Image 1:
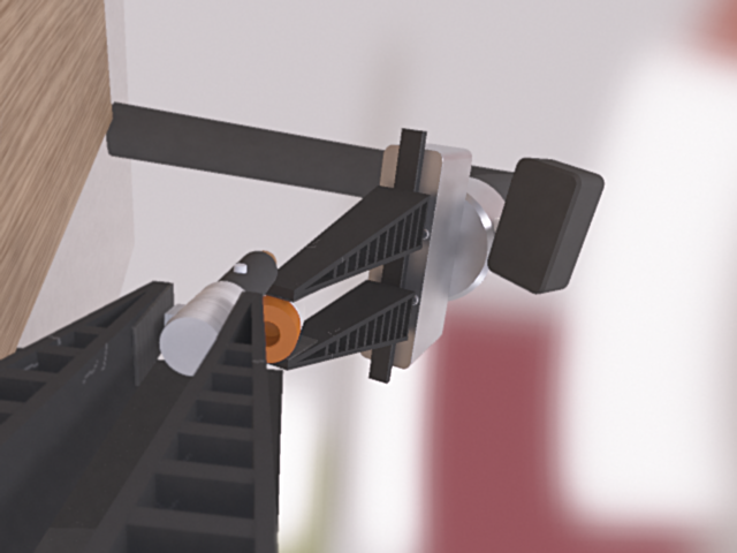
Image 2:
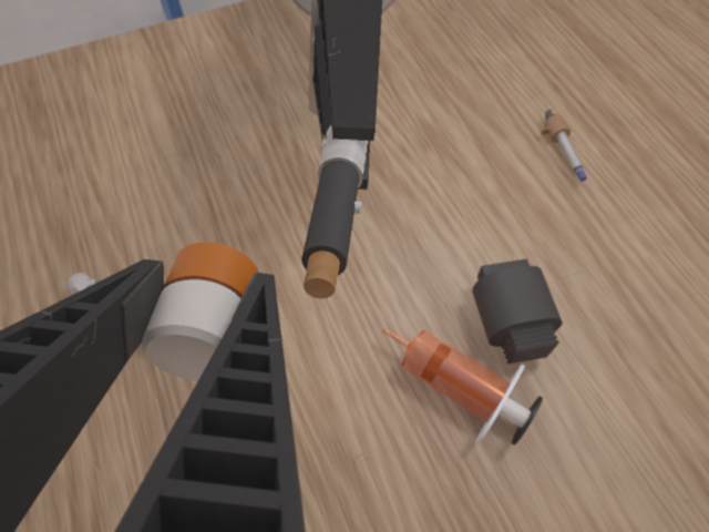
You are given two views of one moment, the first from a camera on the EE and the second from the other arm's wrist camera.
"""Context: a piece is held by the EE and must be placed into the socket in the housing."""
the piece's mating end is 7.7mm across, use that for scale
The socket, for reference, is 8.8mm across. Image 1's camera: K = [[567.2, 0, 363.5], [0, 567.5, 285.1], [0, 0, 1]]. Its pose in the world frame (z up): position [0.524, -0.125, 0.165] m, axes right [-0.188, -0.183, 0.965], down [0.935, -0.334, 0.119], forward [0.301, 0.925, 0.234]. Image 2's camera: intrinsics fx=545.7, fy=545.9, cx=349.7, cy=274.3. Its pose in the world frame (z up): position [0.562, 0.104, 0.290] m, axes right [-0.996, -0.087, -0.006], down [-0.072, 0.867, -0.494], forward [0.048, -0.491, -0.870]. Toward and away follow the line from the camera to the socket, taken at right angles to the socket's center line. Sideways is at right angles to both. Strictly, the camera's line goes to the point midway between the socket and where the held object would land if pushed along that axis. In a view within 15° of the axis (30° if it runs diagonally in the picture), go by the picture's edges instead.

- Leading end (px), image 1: [264, 262]
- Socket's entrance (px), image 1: [266, 334]
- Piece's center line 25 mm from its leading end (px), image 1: [244, 285]
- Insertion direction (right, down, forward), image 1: [0.02, -0.30, 0.95]
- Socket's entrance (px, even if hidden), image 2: [217, 272]
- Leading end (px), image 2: [319, 288]
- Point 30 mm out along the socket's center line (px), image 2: [245, 189]
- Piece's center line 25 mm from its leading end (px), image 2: [332, 219]
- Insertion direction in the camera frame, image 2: [-0.09, 0.75, -0.66]
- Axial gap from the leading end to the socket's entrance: 0.0003 m
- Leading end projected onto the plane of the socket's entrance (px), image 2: [319, 289]
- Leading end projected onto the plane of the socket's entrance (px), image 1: [264, 262]

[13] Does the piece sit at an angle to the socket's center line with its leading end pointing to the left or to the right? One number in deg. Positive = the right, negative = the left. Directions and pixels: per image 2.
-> -1

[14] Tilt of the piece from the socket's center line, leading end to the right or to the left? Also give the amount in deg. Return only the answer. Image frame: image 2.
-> 1 deg left

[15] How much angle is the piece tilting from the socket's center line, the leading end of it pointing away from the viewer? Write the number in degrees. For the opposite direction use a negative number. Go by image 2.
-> -1

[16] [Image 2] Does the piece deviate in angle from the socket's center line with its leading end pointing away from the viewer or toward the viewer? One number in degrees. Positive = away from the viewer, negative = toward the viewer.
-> -1

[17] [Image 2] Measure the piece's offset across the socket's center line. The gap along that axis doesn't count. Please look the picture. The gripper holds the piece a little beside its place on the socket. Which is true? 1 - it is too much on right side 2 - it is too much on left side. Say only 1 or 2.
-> 1

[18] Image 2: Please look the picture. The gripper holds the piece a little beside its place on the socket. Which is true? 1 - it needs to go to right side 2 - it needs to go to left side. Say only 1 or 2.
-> 2

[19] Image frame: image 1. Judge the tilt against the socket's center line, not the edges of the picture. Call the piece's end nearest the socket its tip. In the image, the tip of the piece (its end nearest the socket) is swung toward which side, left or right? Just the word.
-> right

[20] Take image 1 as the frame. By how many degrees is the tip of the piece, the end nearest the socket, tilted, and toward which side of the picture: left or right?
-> 2° to the right
